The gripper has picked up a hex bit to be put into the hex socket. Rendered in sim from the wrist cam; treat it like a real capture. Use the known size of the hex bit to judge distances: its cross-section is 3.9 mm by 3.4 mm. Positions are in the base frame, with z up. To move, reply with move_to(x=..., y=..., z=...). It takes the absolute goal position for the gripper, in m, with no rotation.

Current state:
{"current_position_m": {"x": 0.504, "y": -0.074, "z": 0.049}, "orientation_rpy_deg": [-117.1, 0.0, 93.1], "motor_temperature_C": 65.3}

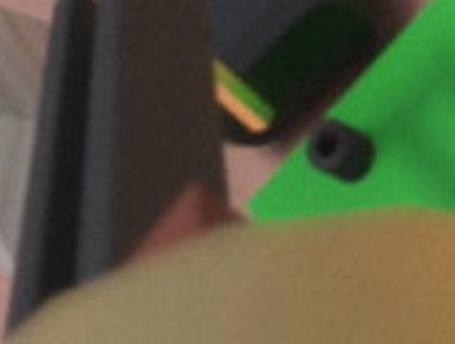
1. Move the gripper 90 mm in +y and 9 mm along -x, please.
move_to(x=0.495, y=0.016, z=0.049)
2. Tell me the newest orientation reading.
[-117.1, 0.0, 93.1]
